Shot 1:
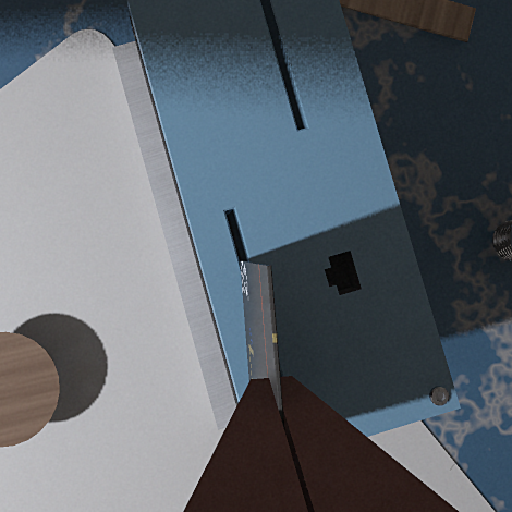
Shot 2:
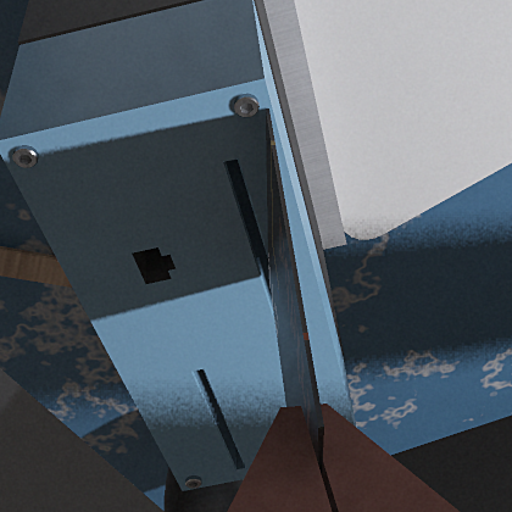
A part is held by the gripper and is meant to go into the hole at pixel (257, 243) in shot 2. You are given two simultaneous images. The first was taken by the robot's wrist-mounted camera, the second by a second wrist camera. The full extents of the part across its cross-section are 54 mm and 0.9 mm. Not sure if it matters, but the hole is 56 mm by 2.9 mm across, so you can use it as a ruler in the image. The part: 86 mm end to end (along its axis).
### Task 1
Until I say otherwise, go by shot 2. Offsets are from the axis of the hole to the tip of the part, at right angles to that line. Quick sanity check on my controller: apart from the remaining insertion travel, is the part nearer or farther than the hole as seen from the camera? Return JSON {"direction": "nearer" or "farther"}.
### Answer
{"direction": "nearer"}

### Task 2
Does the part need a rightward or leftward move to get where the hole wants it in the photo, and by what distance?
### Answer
Leftward, 4.4 mm

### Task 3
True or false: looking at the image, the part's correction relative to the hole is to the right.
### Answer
False

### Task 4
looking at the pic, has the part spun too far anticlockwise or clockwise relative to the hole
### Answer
clockwise

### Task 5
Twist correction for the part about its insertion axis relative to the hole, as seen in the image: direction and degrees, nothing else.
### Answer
counterclockwise 11°
